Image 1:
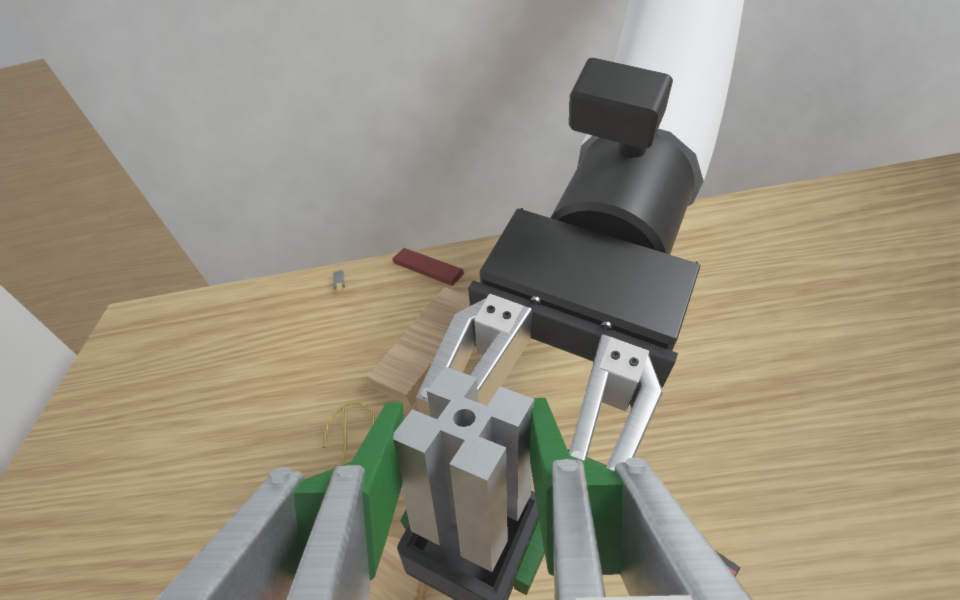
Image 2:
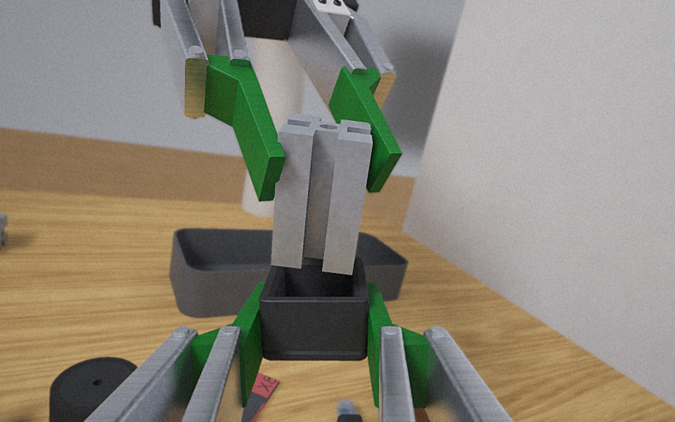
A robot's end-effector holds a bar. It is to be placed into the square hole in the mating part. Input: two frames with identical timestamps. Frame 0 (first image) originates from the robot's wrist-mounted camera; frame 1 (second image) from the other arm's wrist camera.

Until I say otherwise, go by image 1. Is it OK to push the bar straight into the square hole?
No. Tilt the bar's rear end 2° to the right and 11° nearer to the camera, pivoting on its tip. Then push it straight in.

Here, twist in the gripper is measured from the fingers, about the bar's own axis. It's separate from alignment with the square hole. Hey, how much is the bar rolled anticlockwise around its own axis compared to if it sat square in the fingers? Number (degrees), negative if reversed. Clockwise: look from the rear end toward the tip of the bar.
-28
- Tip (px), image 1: (472, 512)
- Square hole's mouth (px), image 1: (472, 523)
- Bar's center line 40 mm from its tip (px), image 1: (466, 439)
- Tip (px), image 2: (315, 249)
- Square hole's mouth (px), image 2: (316, 276)
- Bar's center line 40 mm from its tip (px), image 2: (325, 153)
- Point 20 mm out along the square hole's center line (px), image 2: (315, 230)
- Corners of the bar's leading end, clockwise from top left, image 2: (284, 227), (352, 236), (352, 275), (270, 265)
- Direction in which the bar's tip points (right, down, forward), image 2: [-0.12, 0.90, 0.42]
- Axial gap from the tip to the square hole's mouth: 12 mm
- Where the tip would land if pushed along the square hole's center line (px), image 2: (315, 275)
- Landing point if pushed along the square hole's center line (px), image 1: (472, 524)

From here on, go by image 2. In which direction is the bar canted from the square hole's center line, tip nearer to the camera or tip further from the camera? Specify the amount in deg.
Further, 9°

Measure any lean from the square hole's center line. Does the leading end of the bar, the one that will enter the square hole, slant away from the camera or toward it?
away

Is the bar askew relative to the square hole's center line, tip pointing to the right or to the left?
Left
